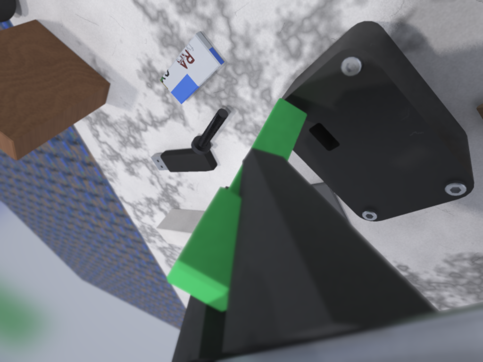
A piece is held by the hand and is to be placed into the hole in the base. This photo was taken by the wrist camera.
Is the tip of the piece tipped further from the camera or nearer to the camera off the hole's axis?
nearer

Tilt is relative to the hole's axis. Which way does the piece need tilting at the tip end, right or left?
Right

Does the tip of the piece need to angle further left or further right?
Further right

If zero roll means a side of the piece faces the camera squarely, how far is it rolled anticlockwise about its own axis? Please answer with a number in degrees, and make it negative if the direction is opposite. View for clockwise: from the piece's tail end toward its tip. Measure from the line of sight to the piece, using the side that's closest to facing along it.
-8

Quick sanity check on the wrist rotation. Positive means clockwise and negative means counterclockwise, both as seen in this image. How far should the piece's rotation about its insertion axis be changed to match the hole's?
14°

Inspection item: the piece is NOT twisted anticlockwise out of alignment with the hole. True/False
False

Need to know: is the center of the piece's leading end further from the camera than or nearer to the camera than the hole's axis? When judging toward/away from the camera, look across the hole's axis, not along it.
nearer

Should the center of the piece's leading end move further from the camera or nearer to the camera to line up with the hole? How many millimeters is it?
further, 6.1 mm
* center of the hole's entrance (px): (324, 137)
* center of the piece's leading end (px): (290, 110)
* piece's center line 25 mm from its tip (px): (267, 158)
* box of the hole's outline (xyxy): [307, 121, 341, 151]
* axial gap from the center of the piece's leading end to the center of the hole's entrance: 3.3 mm
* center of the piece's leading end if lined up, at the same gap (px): (322, 142)
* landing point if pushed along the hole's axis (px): (293, 105)
